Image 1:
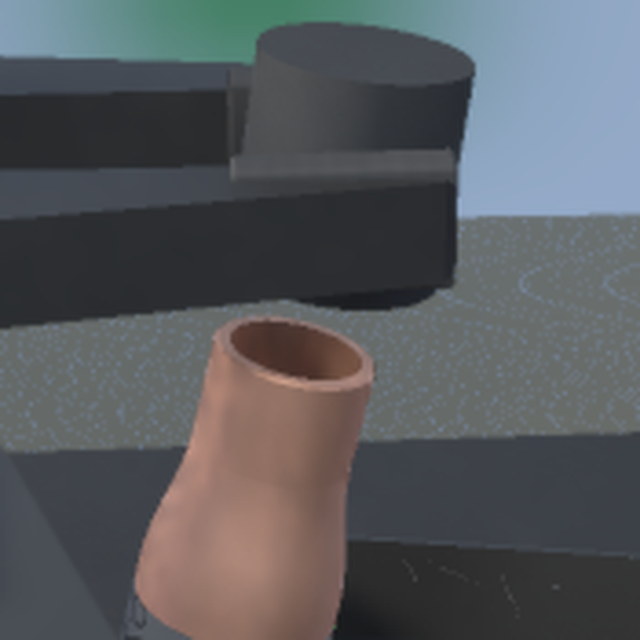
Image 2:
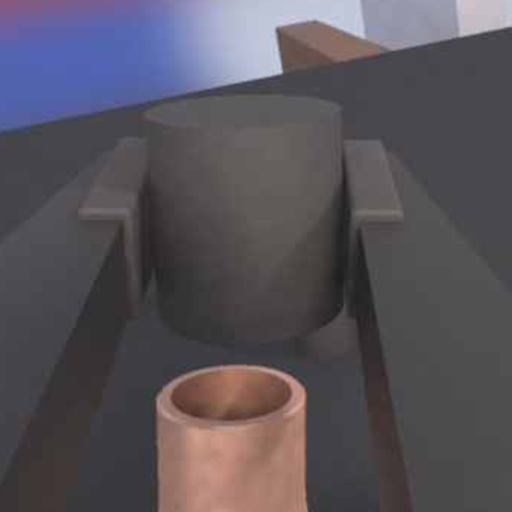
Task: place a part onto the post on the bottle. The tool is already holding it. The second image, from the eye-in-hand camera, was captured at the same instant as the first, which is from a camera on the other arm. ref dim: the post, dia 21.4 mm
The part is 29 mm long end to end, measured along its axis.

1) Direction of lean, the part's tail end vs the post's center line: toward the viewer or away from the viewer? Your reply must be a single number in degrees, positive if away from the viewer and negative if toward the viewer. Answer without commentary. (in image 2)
-5

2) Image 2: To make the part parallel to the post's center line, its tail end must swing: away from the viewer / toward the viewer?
away

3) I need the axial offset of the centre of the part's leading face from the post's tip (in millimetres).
13 mm

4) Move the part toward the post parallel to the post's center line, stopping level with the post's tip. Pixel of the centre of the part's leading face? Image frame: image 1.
(310, 361)

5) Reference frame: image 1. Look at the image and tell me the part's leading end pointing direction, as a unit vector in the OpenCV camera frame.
[-0.09, 0.91, 0.42]

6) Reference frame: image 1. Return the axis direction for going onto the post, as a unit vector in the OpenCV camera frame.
[-0.17, 0.88, 0.44]

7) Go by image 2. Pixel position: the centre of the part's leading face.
(251, 305)

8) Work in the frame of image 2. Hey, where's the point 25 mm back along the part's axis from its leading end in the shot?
(245, 136)

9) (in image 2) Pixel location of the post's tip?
(231, 393)

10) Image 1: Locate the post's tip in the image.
(296, 350)

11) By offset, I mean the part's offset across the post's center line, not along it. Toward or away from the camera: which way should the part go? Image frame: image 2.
Toward the camera

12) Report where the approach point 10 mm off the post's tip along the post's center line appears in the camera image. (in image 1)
(313, 280)

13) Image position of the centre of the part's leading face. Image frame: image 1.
(332, 272)

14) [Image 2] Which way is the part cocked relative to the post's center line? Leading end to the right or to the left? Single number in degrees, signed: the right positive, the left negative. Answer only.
2

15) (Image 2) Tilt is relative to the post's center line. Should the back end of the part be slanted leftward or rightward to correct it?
It should be slanted rightward.

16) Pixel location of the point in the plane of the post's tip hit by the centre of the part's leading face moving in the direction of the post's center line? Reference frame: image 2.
(252, 387)

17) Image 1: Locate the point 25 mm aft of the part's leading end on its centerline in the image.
(361, 82)

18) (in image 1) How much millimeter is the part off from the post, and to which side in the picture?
2 mm to the right
